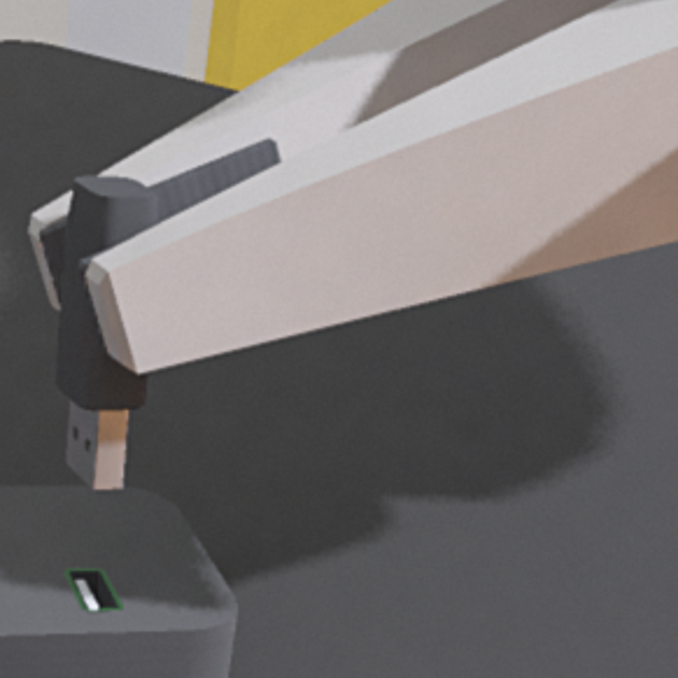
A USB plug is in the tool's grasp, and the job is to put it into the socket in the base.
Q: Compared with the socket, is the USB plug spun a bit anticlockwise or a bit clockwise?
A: anticlockwise

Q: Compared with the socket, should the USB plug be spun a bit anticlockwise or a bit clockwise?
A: clockwise

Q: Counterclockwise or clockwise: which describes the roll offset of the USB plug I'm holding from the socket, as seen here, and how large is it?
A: Counterclockwise, 6°.

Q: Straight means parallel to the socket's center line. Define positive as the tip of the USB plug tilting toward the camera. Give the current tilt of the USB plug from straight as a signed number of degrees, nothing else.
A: 4

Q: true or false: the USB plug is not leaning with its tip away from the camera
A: true

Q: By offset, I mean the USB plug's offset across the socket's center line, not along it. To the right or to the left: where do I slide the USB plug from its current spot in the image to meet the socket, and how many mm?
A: To the right, 1.7 mm

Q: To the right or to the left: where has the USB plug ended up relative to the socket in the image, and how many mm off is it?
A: To the left, 1.7 mm

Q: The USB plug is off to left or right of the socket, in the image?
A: Left

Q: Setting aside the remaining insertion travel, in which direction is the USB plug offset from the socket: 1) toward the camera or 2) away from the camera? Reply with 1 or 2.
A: 1

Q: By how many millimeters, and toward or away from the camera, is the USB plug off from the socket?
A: 2.5 mm toward the camera.
